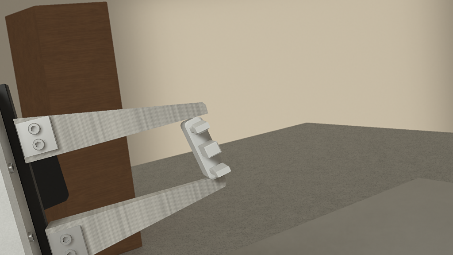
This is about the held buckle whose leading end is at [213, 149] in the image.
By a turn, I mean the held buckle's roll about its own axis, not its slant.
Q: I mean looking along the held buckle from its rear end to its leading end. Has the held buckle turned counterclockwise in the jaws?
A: no
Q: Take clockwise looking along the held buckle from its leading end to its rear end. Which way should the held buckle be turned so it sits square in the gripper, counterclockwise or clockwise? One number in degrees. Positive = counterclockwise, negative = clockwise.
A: -10
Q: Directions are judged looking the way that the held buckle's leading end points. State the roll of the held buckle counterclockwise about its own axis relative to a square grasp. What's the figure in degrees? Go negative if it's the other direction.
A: -10
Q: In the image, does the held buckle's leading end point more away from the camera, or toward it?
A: toward
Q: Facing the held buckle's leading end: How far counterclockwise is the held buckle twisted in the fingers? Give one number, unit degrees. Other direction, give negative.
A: 10
